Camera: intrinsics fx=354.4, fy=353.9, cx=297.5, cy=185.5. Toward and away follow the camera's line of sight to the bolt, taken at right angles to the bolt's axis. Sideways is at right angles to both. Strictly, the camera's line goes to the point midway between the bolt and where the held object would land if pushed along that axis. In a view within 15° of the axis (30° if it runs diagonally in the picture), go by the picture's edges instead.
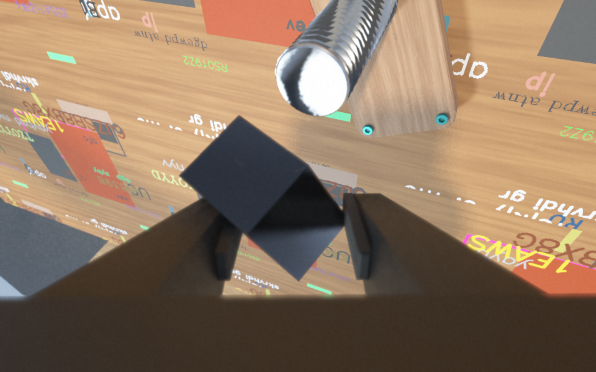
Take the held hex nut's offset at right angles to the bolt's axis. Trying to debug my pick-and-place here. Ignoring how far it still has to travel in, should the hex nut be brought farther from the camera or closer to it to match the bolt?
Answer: Closer
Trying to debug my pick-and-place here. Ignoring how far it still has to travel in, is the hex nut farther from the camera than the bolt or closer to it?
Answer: Farther
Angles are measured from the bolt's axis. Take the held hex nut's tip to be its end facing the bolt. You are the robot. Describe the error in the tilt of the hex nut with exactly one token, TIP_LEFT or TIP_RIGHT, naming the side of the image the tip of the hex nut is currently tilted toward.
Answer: TIP_RIGHT
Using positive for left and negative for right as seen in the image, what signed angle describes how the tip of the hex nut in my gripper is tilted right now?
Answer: -9°
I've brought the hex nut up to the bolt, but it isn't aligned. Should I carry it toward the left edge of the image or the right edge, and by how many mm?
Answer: The left edge, 6.7 mm
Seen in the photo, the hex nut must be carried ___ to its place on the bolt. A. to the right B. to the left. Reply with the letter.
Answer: B
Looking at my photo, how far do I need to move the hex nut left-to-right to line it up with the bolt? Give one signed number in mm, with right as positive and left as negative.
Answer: -6.7 mm
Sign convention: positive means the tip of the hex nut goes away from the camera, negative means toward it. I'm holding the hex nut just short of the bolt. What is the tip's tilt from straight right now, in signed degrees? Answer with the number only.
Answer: -29
